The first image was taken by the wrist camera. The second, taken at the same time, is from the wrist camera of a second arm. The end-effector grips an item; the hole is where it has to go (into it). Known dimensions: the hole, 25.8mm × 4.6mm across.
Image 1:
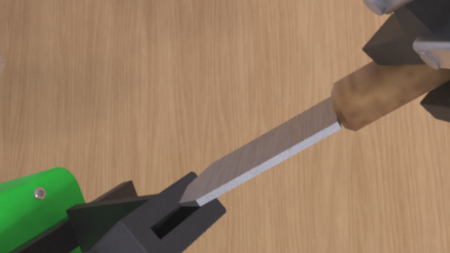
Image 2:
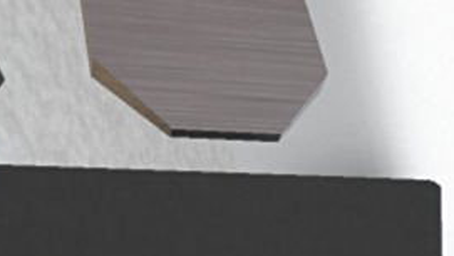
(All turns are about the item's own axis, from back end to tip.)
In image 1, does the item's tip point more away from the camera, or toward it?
Away
